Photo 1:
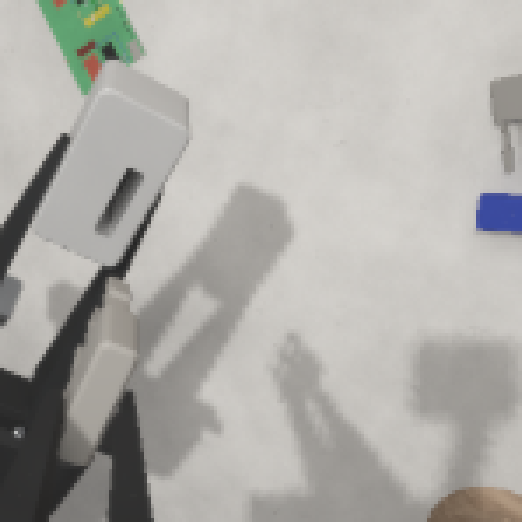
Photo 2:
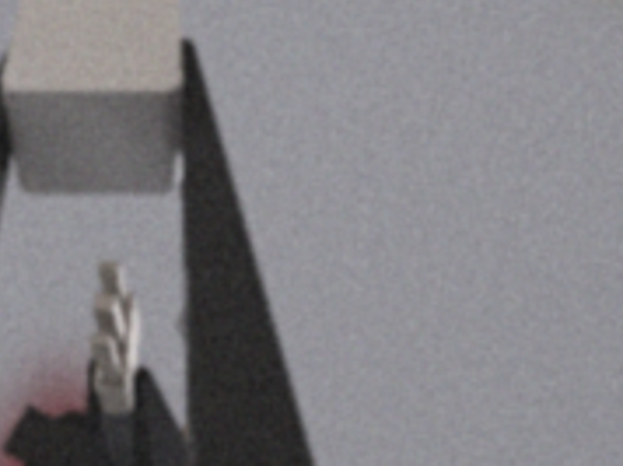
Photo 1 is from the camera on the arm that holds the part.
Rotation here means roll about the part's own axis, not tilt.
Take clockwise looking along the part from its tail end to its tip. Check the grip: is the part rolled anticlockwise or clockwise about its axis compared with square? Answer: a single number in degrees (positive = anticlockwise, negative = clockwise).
-23
